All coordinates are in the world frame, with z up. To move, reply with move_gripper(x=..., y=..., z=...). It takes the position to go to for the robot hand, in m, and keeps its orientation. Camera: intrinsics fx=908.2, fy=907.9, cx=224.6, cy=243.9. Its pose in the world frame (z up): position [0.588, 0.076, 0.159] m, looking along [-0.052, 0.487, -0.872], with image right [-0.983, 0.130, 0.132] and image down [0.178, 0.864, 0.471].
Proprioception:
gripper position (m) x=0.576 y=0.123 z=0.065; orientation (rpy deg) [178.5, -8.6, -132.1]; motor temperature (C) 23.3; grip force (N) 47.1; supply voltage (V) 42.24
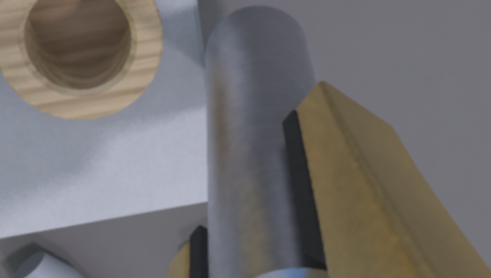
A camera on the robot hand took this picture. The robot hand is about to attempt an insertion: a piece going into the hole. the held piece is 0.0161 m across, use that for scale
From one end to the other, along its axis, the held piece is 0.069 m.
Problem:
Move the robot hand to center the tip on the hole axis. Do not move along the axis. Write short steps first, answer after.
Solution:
Now at x=0.576 y=0.123 z=0.065
Move by x=0.027 y=-0.006 z=0.000
x: 0.576 + 0.027 = 0.603
y: 0.123 - 0.006 = 0.117
z: 0.065 + 0.000 = 0.065
Answer: move_gripper(x=0.603, y=0.117, z=0.065)
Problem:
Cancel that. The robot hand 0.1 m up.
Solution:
move_gripper(x=0.576, y=0.123, z=0.165)
